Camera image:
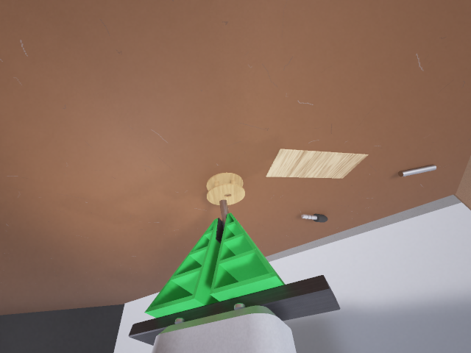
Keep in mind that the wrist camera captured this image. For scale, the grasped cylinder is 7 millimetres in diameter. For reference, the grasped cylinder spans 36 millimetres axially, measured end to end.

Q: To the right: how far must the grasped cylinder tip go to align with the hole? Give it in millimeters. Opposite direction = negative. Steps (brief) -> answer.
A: Leading end at [223, 201], hole at [227, 195]
Gap along the axis ≈ 11.6 mm
Pushed straight in, it lands at [222, 190]
Its miss has a component of 5.2 px to the left
Scale that way ≈ 1.03 px/mm
Offset = 5.2 / 1.03 = 5.0 mm
Final answer: 5.0

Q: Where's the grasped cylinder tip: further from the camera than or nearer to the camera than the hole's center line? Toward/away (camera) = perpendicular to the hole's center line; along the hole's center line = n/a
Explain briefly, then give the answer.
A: Leading end at [223, 201], hole at [227, 195]
Gap along the axis ≈ 11.6 mm
Pushed straight in, it lands at [222, 190]
Its miss has a component of 5.3 px nearer to the camera
Scale that way ≈ 0.55 px/mm
Offset = 5.3 / 0.55 = 9.6 mm
Final answer: Nearer

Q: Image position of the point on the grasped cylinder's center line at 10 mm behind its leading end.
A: [224, 211]

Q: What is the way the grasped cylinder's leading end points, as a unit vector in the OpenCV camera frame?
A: [-0.20, -0.78, 0.59]

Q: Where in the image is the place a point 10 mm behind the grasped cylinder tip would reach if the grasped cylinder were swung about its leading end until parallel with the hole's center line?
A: [223, 211]

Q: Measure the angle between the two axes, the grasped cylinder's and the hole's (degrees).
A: 4
